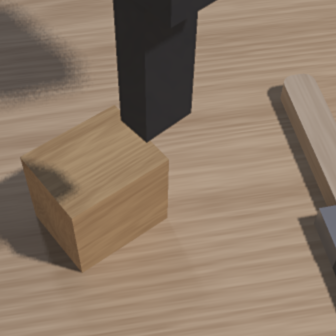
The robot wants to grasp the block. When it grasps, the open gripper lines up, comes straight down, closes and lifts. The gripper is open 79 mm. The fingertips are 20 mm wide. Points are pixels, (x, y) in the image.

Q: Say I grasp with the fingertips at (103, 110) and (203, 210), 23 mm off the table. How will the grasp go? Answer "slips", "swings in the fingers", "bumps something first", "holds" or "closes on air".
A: holds
